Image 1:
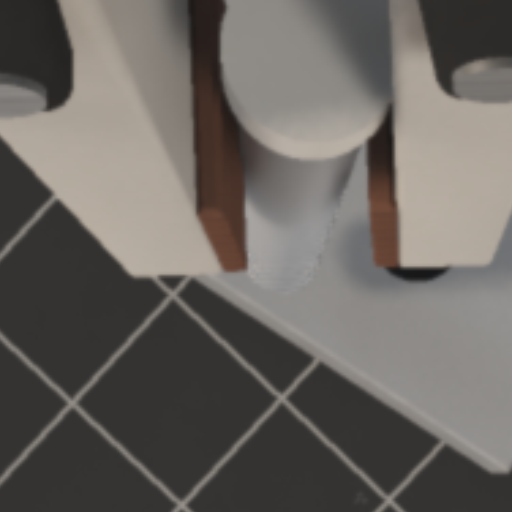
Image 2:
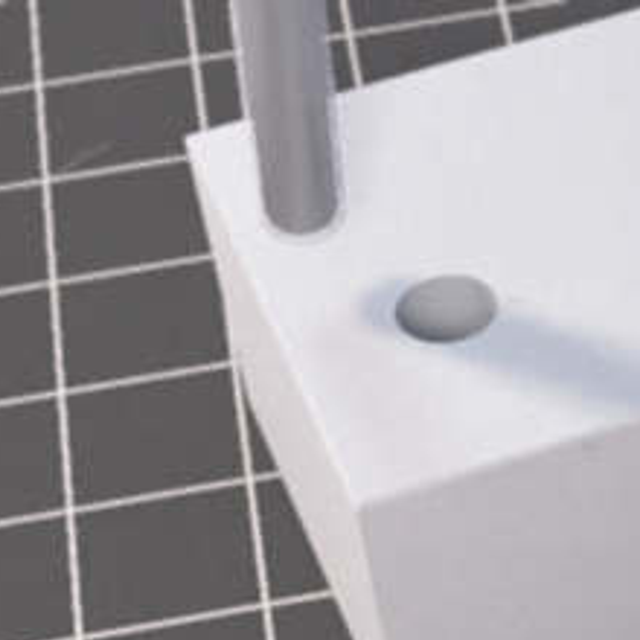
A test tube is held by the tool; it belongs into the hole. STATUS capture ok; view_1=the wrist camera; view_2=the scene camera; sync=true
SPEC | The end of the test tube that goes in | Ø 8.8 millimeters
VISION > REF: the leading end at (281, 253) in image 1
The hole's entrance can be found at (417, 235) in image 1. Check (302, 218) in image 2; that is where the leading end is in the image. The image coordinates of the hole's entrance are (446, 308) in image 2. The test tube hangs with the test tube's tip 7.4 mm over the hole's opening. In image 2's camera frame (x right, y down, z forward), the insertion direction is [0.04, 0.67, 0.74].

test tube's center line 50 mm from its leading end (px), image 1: (294, 164)
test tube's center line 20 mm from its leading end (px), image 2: (284, 61)
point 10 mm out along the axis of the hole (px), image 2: (433, 231)
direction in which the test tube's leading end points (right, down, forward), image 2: [-0.04, 0.63, 0.78]
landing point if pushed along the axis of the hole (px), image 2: (314, 275)
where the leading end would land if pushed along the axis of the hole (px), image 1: (285, 261)
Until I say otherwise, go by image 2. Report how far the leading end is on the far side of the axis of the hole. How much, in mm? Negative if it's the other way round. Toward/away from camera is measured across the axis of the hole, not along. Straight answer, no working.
9
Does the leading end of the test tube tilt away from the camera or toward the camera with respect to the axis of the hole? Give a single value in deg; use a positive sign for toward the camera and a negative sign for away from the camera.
-4
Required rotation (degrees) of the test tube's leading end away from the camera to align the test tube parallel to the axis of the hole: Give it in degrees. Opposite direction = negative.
-4
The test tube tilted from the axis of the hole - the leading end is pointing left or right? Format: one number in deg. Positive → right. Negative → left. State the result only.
-4
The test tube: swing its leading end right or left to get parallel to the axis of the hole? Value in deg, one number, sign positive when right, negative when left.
4
